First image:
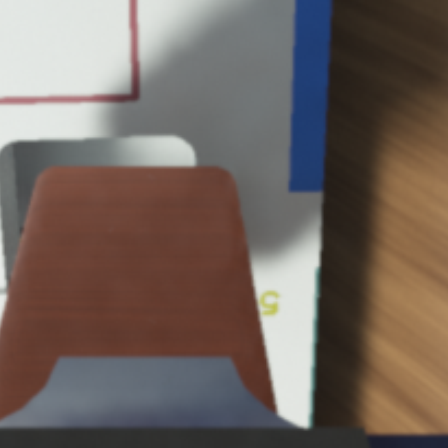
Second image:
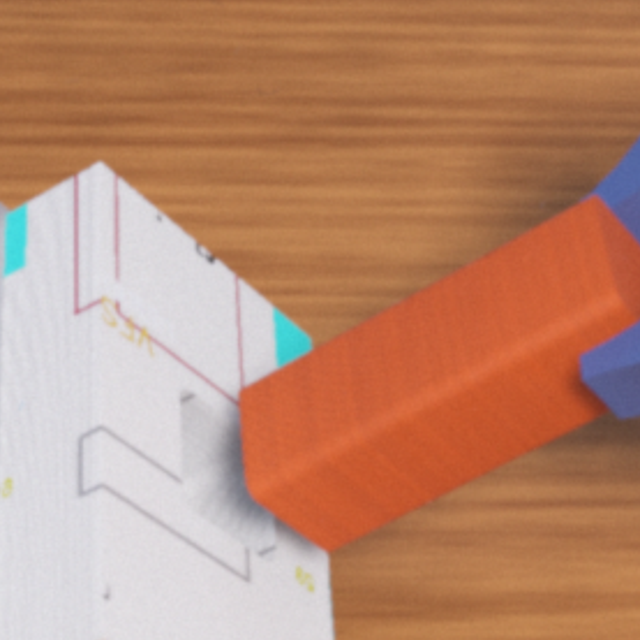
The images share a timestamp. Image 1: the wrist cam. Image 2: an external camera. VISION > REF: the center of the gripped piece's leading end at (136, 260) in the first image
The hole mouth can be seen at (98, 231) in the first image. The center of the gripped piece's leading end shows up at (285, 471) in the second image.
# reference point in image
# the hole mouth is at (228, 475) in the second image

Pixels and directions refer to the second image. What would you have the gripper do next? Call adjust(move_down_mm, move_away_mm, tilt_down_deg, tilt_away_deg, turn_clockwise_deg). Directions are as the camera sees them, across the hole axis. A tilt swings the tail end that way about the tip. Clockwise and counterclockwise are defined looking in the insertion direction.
adjust(-4.6, -4.7, 2, -2, -1)
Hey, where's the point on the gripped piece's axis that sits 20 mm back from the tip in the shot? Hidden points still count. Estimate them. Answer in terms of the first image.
(134, 310)
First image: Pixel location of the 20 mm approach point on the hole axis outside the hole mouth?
(93, 282)
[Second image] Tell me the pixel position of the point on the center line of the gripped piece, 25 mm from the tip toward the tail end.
(375, 423)
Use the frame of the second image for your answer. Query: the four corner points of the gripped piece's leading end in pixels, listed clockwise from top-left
(237, 382), (321, 449), (334, 558), (246, 494)
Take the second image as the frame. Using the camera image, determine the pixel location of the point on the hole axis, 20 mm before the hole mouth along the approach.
(299, 441)
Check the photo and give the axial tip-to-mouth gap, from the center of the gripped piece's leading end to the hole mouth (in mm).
11.2 mm
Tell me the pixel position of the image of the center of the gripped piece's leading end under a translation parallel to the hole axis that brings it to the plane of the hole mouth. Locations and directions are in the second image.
(246, 489)
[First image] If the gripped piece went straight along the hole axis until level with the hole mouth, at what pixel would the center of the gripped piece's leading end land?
(136, 232)
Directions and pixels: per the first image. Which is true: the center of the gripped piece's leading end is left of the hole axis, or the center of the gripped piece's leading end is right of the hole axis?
right
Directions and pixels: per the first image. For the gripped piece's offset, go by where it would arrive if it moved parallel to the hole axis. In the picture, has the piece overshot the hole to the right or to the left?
It has overshot to the right.
